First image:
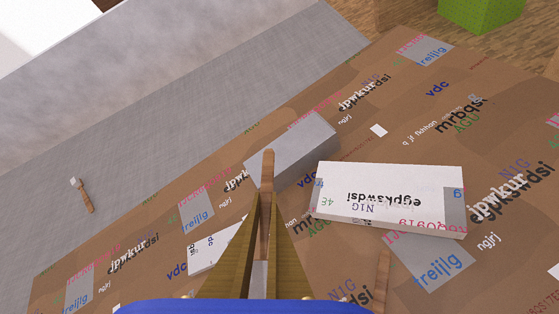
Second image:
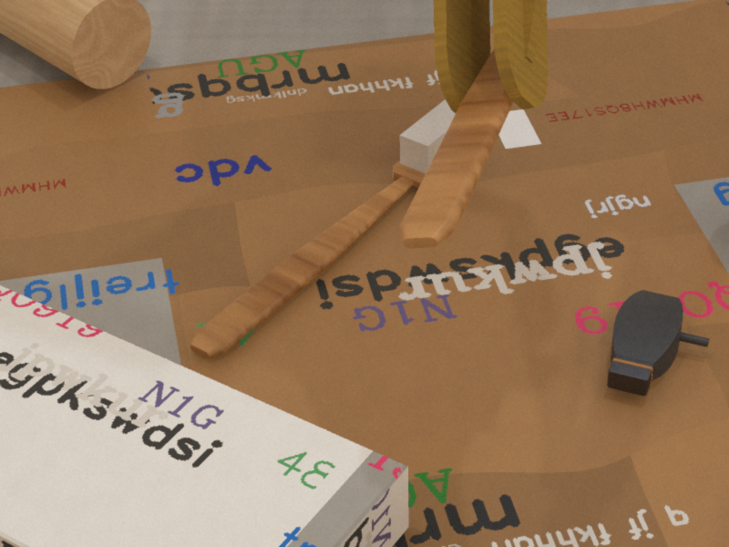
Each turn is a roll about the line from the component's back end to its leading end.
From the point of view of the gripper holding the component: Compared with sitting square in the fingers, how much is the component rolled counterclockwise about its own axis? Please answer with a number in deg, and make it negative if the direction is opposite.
+6.0
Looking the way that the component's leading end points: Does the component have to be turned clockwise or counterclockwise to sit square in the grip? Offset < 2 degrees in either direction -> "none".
clockwise
